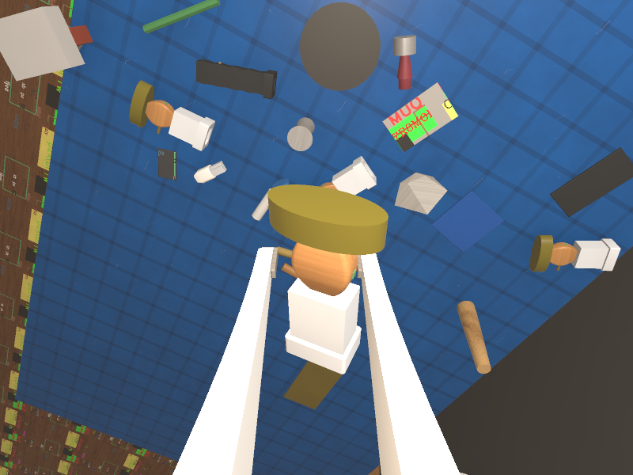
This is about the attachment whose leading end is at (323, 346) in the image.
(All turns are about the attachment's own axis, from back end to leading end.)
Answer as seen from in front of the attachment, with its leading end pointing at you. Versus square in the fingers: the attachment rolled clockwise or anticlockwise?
anticlockwise
